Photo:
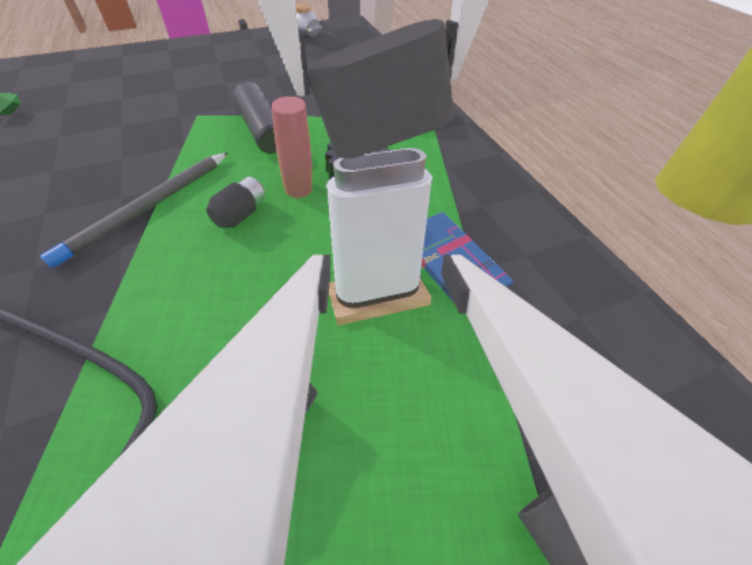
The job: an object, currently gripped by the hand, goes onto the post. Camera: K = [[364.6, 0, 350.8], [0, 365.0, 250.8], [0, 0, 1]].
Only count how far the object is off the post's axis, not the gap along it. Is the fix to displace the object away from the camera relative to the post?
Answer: Yes

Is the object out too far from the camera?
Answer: No

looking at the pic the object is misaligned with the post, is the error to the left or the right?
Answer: to the right

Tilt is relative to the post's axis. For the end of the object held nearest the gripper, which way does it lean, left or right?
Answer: left

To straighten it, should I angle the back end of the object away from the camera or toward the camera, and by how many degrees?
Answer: Away from the camera, 4 degrees

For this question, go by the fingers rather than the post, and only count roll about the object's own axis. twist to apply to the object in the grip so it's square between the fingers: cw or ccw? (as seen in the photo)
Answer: ccw

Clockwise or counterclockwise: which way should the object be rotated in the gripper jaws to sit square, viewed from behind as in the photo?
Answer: Counterclockwise

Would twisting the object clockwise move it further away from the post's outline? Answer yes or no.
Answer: Yes
